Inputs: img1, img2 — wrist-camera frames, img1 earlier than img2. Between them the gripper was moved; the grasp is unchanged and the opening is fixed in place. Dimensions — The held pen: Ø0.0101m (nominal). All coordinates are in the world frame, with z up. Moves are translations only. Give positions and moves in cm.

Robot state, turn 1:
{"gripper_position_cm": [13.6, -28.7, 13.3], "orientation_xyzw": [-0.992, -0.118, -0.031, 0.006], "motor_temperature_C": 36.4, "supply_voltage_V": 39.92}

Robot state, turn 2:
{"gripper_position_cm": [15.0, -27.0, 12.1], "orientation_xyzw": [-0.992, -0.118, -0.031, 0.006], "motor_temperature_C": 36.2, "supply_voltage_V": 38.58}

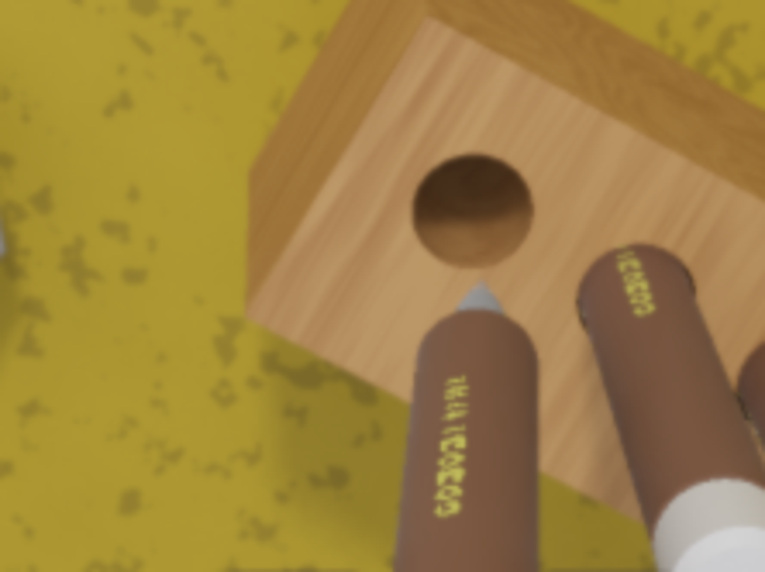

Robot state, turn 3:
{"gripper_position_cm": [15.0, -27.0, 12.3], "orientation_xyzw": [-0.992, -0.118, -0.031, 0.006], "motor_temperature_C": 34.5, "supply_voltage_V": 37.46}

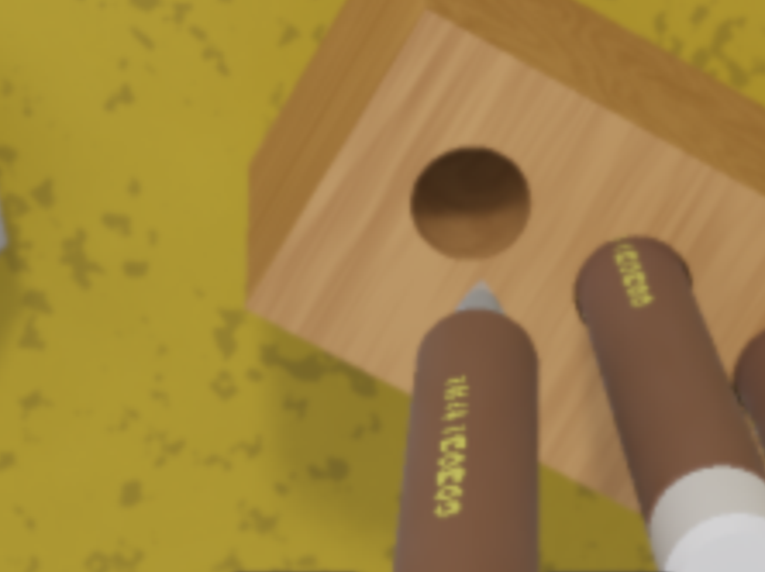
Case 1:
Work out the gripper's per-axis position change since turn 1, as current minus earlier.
[1.4, 1.7, -1.0]
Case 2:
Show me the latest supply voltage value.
37.46 V
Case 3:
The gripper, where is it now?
[15.0, -27.0, 12.3]
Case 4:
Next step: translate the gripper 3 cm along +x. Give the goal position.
[18.0, -27.0, 12.3]
